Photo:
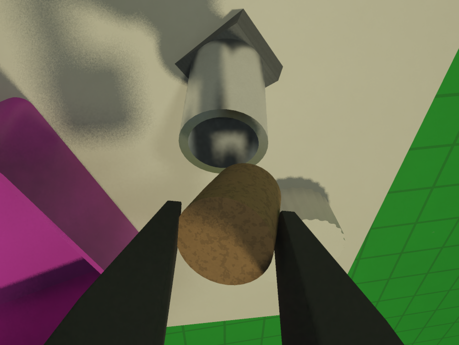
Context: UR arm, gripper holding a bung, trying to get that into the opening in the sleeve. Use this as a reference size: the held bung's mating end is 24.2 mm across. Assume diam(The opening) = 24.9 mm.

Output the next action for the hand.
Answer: Tilt the bung's rear end 14 degrees right and 25 degrees away from the camera, pivoting on its leading end. Move the bung 8.1 mm left and 1.2 mm toward the camera. Then slide it straight in.
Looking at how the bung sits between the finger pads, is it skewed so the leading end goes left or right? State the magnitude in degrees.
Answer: 16 degrees right
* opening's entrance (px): (223, 144)
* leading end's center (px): (246, 195)
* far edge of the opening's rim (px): (223, 168)
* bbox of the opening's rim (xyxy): [188, 117, 258, 167]
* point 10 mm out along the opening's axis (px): (222, 165)
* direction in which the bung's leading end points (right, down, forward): [0.25, -0.37, 0.89]
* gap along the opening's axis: 21.6 mm
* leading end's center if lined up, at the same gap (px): (220, 192)
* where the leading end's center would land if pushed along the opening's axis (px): (246, 147)
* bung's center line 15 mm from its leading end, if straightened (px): (246, 236)
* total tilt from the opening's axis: 29 degrees
